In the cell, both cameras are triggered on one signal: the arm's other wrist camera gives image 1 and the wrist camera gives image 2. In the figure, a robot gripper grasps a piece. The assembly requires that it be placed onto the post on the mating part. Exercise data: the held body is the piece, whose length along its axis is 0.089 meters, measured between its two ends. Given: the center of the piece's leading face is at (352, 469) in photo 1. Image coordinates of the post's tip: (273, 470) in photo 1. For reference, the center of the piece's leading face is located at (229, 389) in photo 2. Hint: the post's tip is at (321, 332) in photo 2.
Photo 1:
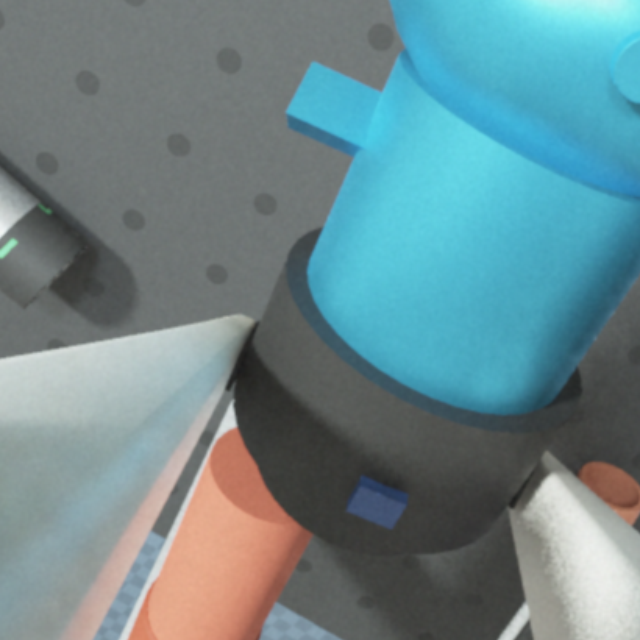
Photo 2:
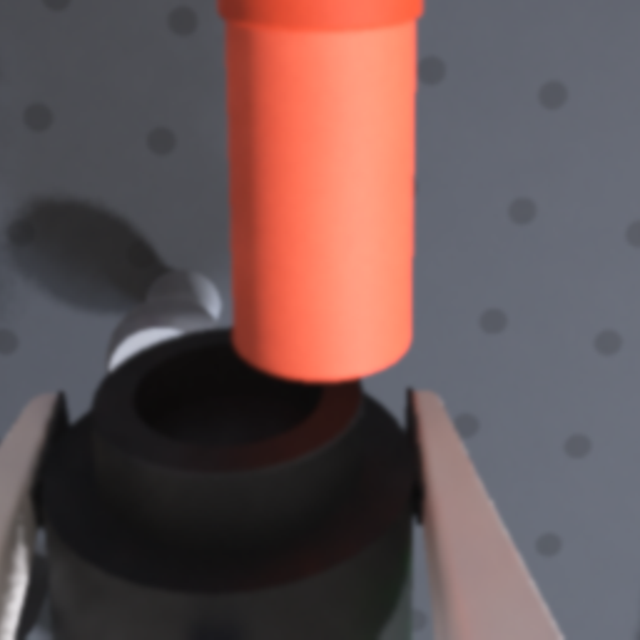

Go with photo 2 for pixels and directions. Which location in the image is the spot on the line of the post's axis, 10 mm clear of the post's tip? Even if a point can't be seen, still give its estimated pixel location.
(322, 408)

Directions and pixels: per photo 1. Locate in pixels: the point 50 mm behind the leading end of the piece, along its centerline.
(497, 207)

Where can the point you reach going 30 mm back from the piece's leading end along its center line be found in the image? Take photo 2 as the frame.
(235, 602)

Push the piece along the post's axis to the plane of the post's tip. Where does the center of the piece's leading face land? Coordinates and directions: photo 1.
(336, 499)

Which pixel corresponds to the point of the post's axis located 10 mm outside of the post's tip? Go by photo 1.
(294, 427)

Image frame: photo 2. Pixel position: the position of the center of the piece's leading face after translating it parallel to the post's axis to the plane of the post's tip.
(227, 336)

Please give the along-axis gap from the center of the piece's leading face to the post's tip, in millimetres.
7 mm
